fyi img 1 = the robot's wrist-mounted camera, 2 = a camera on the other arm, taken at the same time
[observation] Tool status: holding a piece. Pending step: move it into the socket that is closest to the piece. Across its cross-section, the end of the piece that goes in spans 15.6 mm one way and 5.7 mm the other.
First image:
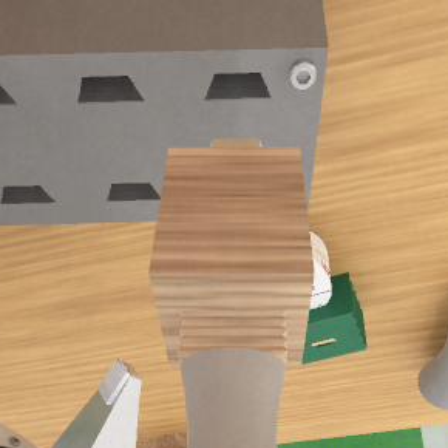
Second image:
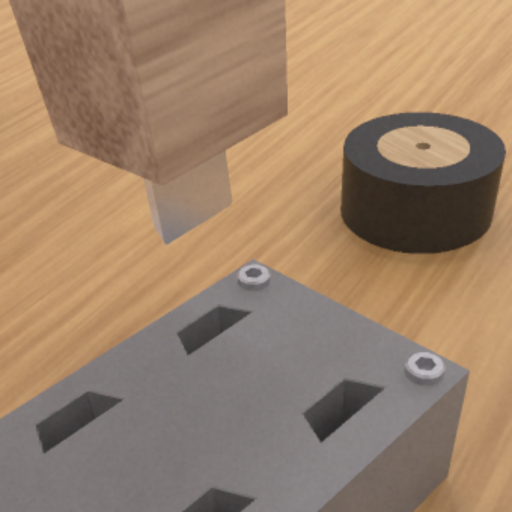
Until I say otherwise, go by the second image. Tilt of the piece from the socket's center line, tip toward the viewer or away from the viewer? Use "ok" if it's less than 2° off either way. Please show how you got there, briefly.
Tip at (188, 220)
30 mm back along its center line: (155, 38)
If it were straight, that would be at (169, 38)
The difference has a component of 1.7 px away from the viewer
At about 2.46 px/mm, that's 1.7 / 2.46 = 0.7 mm
Its tail end leans asin(0.7 / 30) = 1° that way, so its tip points toward the viewer
So: ok
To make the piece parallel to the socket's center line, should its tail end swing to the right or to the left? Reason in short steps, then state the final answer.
Tip at (188, 220)
30 mm back along its center line: (155, 38)
If it were straight, that would be at (169, 38)
The difference has a component of 14.1 px to the left
At about 7.0 px/mm, that's 14.1 / 7.0 = 2.0 mm
Its tail end leans asin(2.0 / 30) = 4° that way, so its tip points to the right
So: Right
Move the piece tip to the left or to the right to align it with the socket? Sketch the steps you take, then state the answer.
Tip at (188, 220), socket at (209, 325)
Gap along the axis ≈ 22.8 mm
Pushed straight in, it lands at (199, 324)
Its miss has a component of 9.2 px to the left
Scale that way ≈ 5.3 px/mm
Offset = 9.2 / 5.3 = 1.7 mm
So: Right
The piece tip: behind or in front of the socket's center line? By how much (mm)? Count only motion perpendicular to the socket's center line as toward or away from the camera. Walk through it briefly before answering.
The second image: tip at (188, 220), socket at (209, 325)
The first image: tip at (236, 149), socket at (237, 86)
Let g be the gap along the axis, d the offset away from the second image's camera, and s the offset to the right in the second image
s ≈ -1.7 mm
In the second image it looks 18.0 mm out along the axis: 0.77 g + 0.63 d = 18.0
In the first image it looks 11.9 mm out along the axis: 0.58 g - 0.61 d + 0.54 s = 11.9
Solving: g = 22.8 mm, d = 0.7 mm
So: Behind, 0.7 mm
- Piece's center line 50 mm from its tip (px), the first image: (233, 327)
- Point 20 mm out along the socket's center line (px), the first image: (240, 146)
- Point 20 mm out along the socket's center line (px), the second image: (200, 235)
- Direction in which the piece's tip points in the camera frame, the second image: [0.13, 0.75, 0.65]
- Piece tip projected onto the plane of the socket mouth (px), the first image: (233, 80)
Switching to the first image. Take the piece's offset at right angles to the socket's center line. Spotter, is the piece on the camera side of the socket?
Yes
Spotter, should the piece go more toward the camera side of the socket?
No
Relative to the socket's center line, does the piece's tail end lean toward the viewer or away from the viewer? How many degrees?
Toward, 4°
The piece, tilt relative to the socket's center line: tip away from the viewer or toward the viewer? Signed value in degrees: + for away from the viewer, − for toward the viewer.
+4
